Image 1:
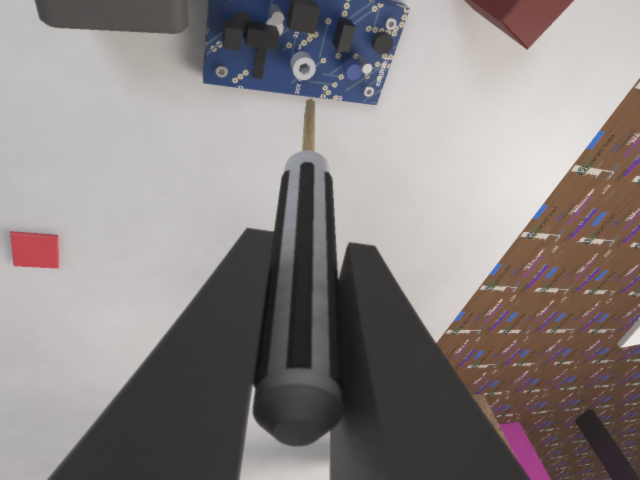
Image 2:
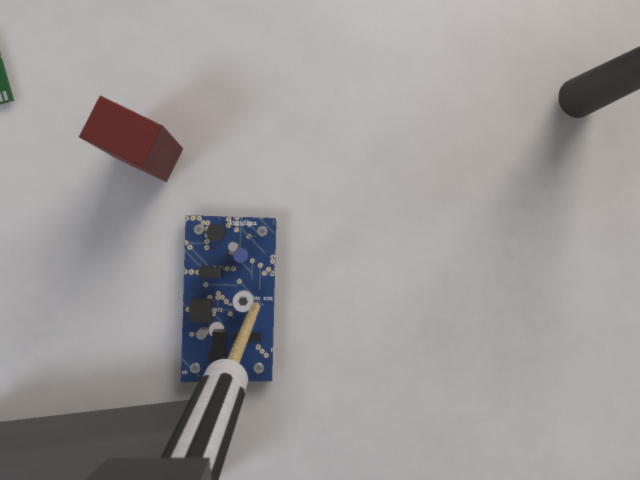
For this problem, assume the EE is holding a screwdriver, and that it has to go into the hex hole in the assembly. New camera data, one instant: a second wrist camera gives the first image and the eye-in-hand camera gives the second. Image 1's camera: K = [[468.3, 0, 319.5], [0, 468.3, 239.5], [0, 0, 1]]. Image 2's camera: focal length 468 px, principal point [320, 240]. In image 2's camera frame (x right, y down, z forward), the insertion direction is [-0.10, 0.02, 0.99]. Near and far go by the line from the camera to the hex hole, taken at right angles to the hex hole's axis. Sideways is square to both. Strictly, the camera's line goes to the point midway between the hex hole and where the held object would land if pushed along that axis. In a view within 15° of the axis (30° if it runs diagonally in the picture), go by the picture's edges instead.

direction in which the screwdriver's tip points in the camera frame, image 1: [0.00, -0.57, 0.82]
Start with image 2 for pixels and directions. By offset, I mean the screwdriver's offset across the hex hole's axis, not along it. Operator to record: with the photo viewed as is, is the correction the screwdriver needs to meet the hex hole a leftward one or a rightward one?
Leftward
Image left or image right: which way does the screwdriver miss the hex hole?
Image right
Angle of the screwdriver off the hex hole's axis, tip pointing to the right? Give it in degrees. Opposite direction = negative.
+7
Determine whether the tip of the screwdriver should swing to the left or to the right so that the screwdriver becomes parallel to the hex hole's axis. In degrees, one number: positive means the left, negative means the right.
+7
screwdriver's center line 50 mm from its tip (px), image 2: [225, 380]
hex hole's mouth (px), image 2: [242, 301]
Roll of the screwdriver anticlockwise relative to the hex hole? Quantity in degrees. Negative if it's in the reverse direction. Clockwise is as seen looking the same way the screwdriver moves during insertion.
+3
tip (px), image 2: [255, 305]
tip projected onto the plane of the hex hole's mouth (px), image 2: [256, 301]
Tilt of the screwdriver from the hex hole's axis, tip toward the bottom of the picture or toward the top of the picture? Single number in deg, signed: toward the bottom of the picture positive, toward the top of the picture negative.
-15
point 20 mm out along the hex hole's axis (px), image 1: [317, 97]
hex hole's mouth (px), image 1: [304, 69]
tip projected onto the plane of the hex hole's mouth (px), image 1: [301, 83]
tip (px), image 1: [310, 103]
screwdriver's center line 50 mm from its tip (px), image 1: [307, 173]
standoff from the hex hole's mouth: 14.0 mm
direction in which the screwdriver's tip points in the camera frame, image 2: [0.02, -0.24, 0.97]
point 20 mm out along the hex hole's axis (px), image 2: [239, 308]
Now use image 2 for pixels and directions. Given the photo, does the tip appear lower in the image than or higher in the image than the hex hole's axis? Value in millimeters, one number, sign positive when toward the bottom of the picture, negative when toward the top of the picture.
-0.1
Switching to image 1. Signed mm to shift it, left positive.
-2.9 mm
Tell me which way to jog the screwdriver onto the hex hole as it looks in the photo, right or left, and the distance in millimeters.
Right, 2.9 millimeters
